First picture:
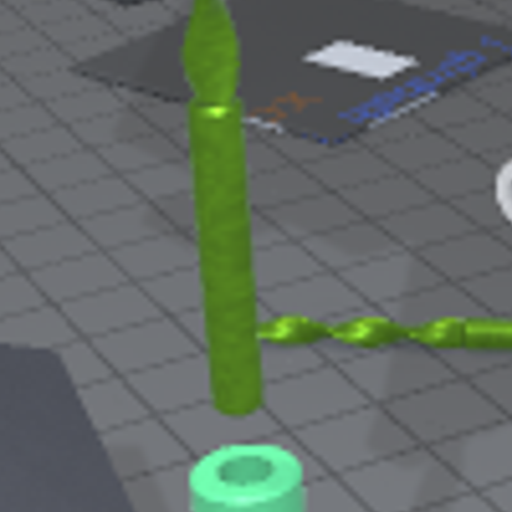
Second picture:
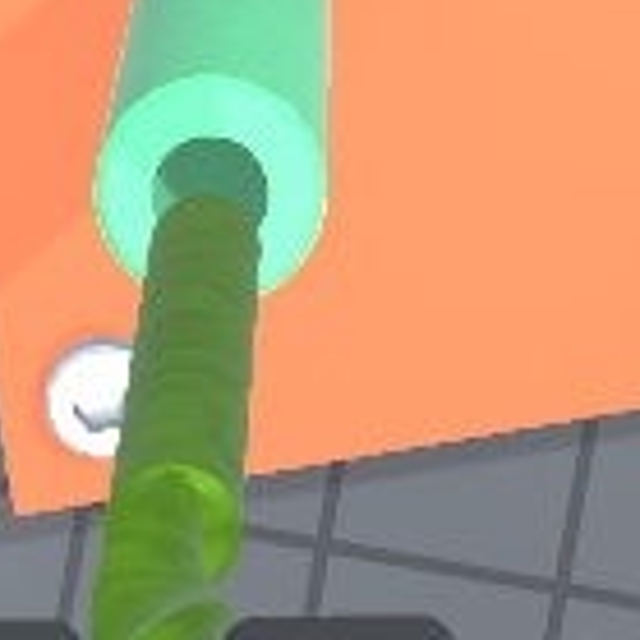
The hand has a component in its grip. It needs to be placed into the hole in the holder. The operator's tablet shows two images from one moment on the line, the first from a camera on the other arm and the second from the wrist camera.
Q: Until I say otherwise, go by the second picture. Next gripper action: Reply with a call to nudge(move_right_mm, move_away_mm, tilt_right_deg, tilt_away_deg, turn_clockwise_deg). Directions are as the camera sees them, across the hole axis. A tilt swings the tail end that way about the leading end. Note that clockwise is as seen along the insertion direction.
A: nudge(-0.1, 0.0, 0, 0, 0)
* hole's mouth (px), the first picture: [245, 470]
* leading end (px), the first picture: [238, 406]
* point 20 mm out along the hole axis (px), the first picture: [226, 255]
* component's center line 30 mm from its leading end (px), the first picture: [211, 65]
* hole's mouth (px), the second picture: [209, 194]
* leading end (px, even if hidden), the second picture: [205, 246]
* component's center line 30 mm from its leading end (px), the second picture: [167, 576]
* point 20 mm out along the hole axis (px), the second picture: [188, 379]
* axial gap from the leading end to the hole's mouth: 6.2 mm
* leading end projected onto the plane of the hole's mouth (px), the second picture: [211, 195]
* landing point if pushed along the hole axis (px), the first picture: [244, 470]
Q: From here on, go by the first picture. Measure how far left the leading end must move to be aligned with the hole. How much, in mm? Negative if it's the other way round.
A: -0.1
